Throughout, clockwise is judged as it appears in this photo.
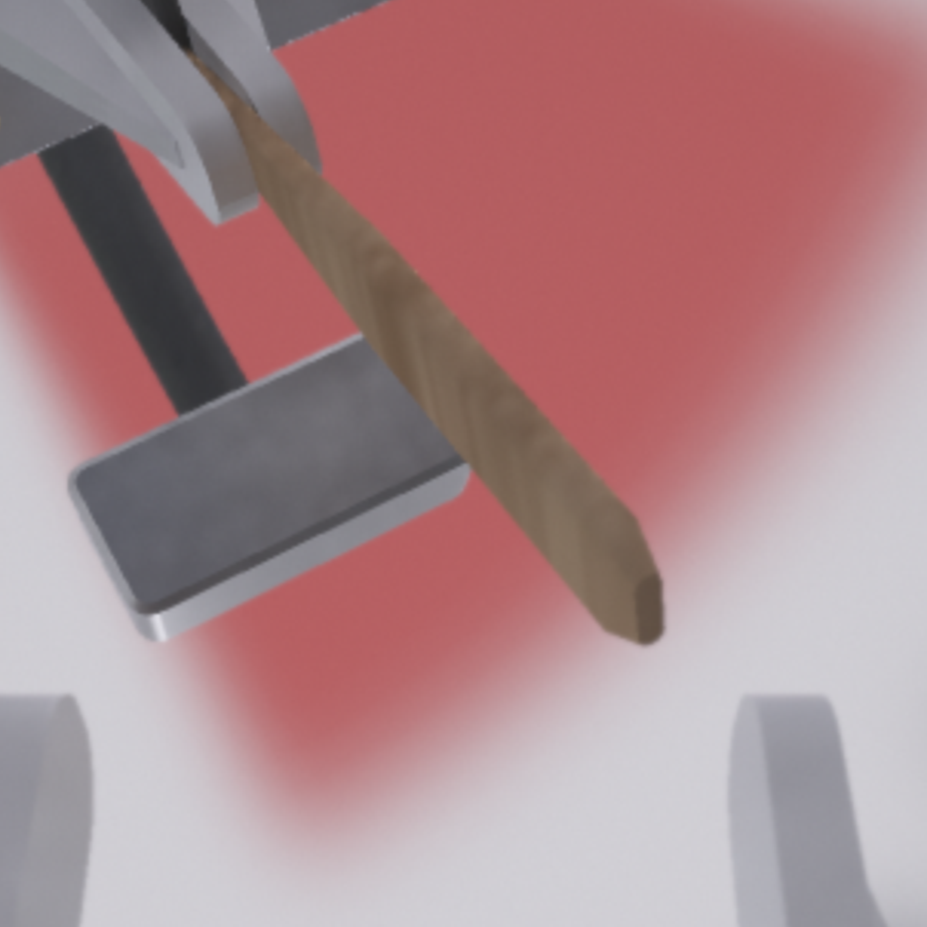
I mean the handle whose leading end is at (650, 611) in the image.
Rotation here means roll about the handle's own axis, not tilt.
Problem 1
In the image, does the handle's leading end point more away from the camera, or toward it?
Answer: Toward
